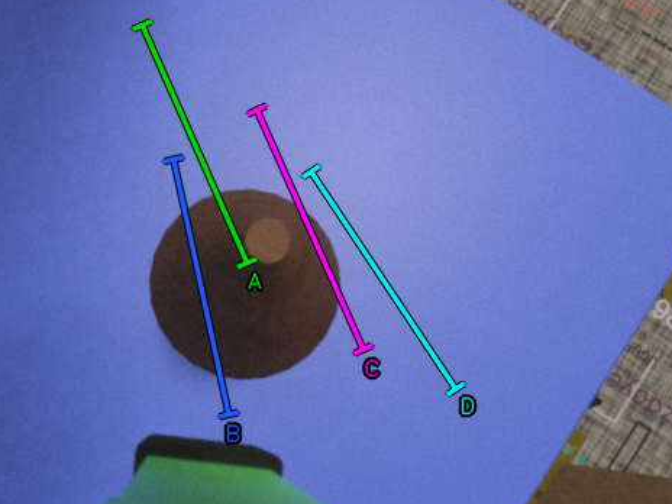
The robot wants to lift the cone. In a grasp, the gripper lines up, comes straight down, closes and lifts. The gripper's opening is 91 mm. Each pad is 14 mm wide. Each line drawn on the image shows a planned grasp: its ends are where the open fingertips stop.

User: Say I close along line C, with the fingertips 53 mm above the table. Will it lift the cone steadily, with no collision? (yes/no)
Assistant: no
